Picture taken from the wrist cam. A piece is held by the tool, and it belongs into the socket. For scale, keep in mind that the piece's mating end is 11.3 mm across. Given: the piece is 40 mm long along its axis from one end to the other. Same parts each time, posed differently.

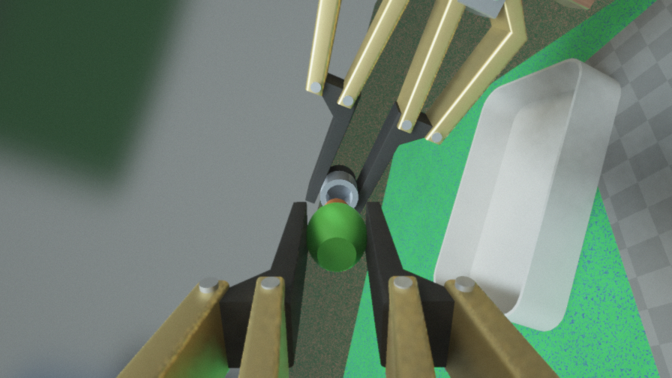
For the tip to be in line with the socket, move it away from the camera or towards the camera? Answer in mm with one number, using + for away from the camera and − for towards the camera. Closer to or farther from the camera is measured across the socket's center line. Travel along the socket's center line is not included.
2.8

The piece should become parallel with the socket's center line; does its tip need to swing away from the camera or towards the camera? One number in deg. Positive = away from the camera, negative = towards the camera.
0
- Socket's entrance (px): (339, 197)
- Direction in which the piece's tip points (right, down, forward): [0.00, -0.36, 0.93]

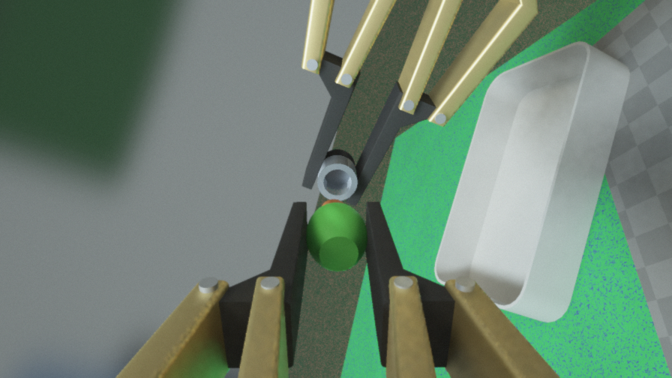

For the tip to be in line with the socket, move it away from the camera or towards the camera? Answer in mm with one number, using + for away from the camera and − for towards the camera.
-7.1

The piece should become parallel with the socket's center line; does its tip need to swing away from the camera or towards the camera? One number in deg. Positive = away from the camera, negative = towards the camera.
-2
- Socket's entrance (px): (337, 182)
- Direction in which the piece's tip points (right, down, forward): [-0.05, -0.34, 0.94]
